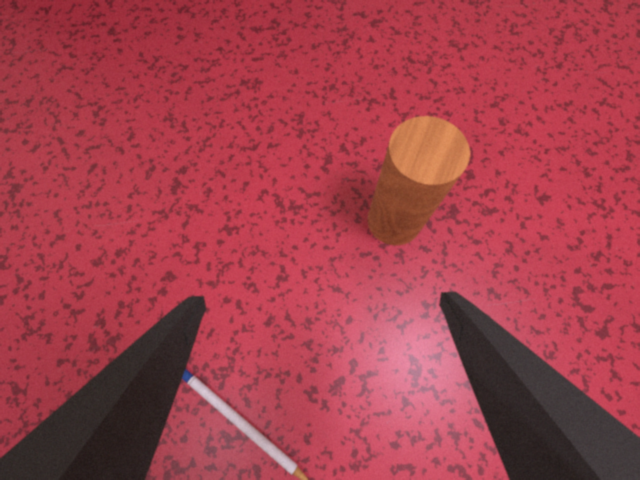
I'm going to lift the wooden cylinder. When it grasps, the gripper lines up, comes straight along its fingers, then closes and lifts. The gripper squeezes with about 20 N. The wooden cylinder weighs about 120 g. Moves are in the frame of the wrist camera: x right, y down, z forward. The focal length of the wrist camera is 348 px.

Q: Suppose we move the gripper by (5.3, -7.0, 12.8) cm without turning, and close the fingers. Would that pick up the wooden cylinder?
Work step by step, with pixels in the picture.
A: Open fingertips: (331, 179) and (451, 176)
Their height above the table: 6.2 cm
Way in: clear.
The fingers overlap it by 4.9 cm from their tips.
Width at the pads: 4.8 cm
Once gripped, the pads press on it head-on.
Weight: about 120 g
Center of mass: (408, 191)
The pads can hold that.
Answer: Yes.

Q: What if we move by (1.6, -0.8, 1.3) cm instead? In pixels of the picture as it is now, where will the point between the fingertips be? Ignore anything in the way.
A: (359, 276)

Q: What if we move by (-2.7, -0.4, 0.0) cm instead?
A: (251, 288)

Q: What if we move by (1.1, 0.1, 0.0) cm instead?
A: (351, 302)

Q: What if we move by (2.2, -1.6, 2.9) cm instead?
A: (368, 255)

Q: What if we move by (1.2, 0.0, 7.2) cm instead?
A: (342, 279)

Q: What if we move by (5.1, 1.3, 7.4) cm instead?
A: (407, 300)

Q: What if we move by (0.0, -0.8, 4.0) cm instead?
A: (321, 269)

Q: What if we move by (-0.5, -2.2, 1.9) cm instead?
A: (309, 241)
